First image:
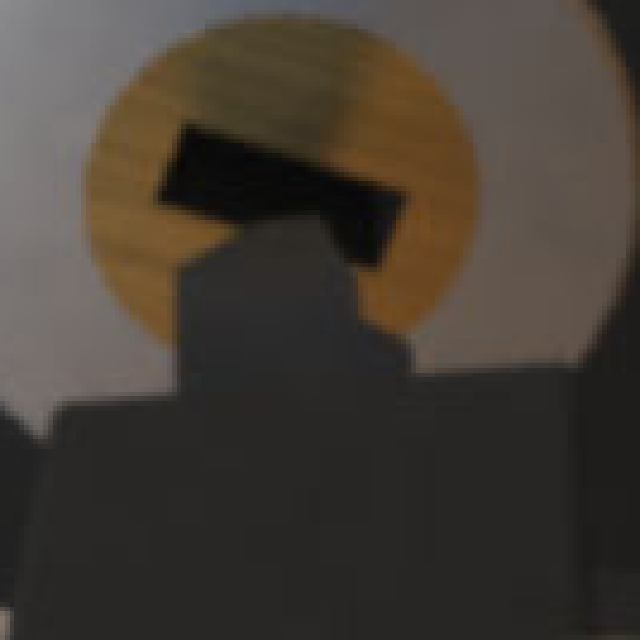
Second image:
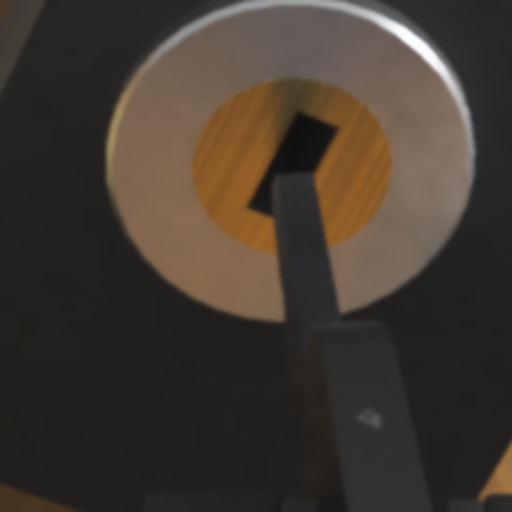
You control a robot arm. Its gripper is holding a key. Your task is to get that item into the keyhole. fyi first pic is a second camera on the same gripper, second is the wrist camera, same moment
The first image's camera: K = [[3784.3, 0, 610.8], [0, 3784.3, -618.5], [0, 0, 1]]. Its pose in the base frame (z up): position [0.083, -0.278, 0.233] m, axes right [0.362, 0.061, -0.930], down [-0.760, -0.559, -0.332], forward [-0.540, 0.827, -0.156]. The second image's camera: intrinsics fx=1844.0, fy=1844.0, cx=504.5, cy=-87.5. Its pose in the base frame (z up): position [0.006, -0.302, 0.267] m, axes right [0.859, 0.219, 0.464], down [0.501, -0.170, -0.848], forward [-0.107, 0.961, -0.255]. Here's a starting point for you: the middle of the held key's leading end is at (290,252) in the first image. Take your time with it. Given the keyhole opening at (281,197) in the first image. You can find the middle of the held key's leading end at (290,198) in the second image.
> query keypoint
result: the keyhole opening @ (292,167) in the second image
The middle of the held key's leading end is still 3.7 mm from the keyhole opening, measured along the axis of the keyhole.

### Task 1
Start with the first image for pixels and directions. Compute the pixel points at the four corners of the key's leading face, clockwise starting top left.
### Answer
(253,222), (320,214), (326,282), (260,290)
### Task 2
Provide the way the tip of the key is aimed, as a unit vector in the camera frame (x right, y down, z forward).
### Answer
[-0.11, -0.16, 0.98]
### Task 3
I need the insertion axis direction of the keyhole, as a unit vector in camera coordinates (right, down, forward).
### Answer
[-0.08, -0.24, 0.97]
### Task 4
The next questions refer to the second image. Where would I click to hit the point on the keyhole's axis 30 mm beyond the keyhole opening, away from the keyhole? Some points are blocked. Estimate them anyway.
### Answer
(295,441)
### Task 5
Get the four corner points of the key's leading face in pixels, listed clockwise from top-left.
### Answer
(272,185), (308,183), (308,212), (272,214)
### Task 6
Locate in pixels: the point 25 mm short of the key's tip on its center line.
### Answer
(331,446)
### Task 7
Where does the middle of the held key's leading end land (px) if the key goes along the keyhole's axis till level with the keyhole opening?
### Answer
(290,171)
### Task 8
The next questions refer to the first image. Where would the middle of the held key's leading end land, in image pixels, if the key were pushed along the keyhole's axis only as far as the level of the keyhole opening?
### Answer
(290,201)
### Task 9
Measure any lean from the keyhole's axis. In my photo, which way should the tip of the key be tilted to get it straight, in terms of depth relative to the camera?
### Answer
Toward the camera
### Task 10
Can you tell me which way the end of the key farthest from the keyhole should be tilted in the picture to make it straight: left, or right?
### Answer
Left
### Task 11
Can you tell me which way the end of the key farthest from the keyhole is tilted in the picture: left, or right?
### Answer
Right
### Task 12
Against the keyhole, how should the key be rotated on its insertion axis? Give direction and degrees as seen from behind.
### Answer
Clockwise 25°
